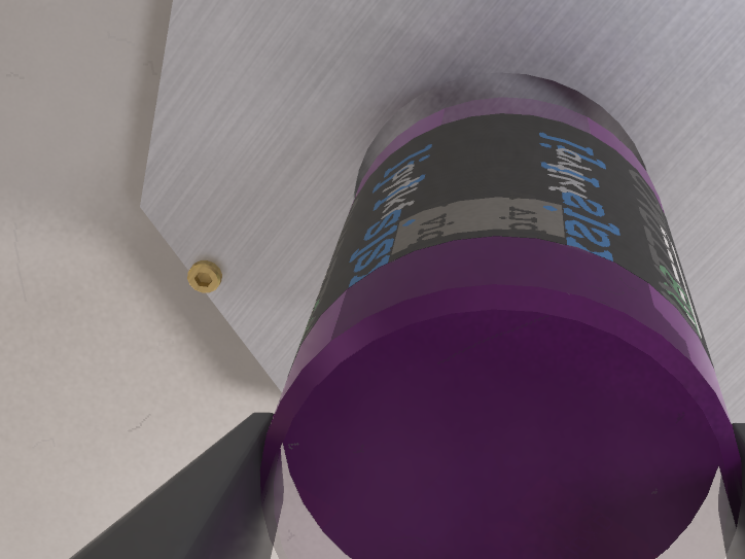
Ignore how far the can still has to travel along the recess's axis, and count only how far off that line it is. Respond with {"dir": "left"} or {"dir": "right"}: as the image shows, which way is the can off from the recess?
{"dir": "right"}
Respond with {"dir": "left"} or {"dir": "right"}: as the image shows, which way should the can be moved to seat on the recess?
{"dir": "left"}
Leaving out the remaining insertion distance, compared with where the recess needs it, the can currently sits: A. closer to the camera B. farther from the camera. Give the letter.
A
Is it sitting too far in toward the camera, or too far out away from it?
Too far in toward the camera
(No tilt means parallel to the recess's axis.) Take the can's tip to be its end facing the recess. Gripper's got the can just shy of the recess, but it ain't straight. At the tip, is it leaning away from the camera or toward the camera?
Away
